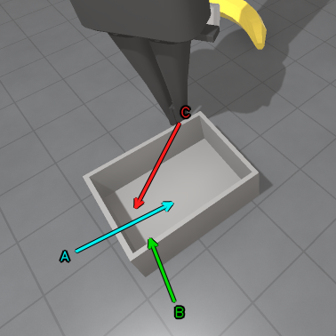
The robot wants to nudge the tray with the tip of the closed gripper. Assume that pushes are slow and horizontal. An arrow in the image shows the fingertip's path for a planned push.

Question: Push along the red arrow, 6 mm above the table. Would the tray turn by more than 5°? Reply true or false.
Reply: true
